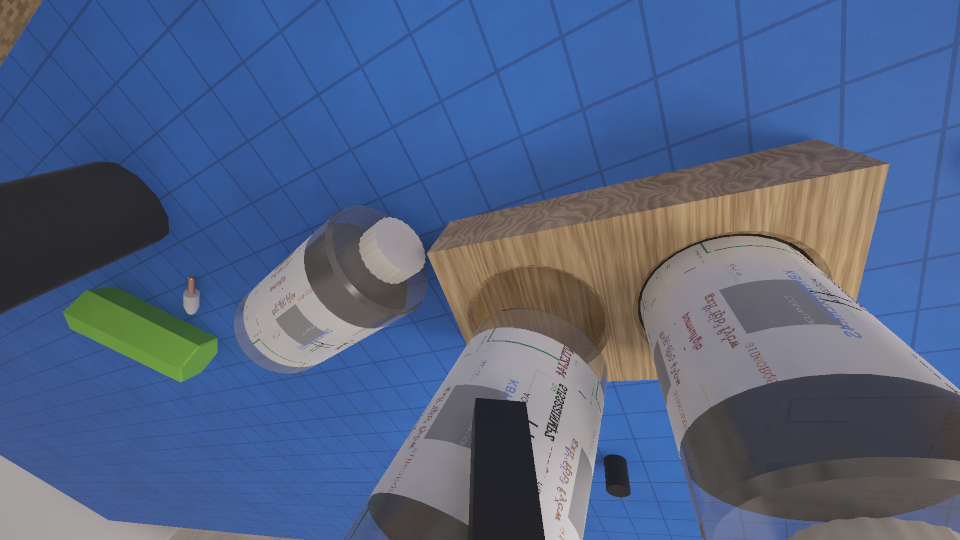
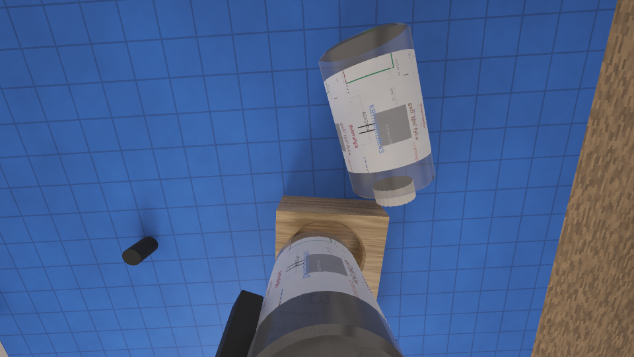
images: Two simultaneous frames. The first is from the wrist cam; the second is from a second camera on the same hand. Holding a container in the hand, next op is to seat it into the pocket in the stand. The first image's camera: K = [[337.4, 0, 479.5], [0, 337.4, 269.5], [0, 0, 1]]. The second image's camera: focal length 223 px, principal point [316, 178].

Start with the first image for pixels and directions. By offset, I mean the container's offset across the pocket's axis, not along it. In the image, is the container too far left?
No

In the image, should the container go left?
Yes

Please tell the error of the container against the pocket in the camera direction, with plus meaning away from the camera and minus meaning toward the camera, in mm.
+7.0 mm

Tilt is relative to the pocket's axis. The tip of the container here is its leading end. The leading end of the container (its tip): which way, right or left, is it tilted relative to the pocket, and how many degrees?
Right, 11°
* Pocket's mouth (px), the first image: [535, 325]
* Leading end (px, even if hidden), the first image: [537, 359]
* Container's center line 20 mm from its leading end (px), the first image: [523, 395]
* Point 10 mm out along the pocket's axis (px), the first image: [533, 340]
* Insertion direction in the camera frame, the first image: [0.22, -0.52, 0.82]
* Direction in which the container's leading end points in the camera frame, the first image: [0.40, -0.51, 0.76]
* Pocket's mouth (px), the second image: [324, 258]
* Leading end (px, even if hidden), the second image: [315, 269]
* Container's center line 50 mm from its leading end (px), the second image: [319, 317]
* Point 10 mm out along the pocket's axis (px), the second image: [325, 266]
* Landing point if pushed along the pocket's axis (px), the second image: [315, 257]
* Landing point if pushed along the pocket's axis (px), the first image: [539, 337]

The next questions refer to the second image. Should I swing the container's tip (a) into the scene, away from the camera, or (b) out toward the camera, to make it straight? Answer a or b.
b

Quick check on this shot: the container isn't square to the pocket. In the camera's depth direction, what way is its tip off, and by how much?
Away from the camera, 11°
